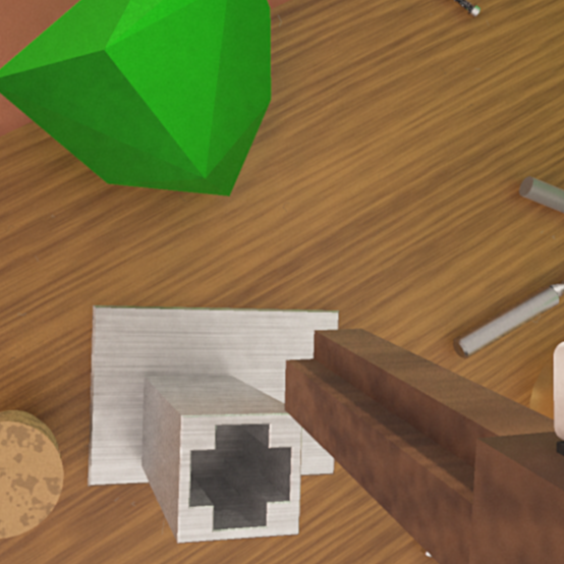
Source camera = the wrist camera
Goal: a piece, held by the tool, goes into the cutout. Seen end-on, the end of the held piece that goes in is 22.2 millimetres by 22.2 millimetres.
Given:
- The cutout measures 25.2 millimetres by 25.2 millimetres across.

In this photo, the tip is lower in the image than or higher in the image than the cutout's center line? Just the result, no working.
Higher
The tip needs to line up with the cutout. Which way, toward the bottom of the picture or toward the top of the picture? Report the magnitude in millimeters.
27 mm down
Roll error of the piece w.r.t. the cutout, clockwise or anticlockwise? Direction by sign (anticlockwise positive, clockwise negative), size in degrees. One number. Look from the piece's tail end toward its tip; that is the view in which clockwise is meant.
2.8
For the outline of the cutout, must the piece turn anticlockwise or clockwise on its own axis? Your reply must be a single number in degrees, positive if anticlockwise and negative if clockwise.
-2.8
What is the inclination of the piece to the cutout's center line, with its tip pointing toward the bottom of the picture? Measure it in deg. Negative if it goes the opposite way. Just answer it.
-7.3
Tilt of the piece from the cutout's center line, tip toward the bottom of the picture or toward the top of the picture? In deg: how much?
7.3° up
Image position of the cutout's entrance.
[242, 477]
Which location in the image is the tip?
[334, 380]
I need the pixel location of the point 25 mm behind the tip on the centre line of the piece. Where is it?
[385, 416]
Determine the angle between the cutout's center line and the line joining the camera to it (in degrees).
20.4
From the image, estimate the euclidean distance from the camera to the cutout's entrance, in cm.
18.4 cm
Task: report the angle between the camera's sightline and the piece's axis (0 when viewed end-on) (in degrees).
25.8
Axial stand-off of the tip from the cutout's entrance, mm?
30 mm
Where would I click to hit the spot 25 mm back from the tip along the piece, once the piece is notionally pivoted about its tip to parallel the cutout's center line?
[386, 398]
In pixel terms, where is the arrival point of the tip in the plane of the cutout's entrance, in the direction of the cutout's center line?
[290, 365]
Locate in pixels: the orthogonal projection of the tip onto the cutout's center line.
[277, 514]
